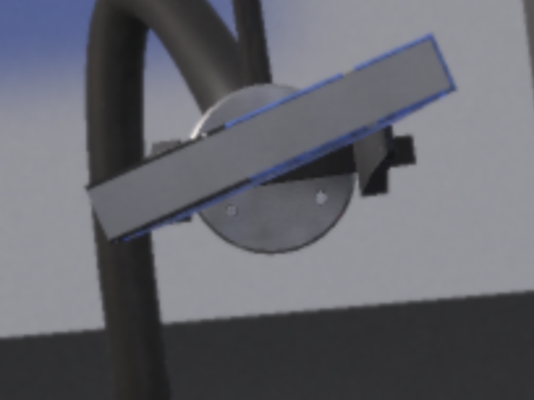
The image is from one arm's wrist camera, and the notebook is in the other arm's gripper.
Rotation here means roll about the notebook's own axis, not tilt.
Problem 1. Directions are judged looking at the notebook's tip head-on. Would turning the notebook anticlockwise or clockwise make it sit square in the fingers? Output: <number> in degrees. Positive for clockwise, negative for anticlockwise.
16

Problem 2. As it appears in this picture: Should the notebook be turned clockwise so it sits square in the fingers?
yes

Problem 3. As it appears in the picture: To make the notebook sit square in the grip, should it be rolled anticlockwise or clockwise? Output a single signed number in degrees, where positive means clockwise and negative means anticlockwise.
16
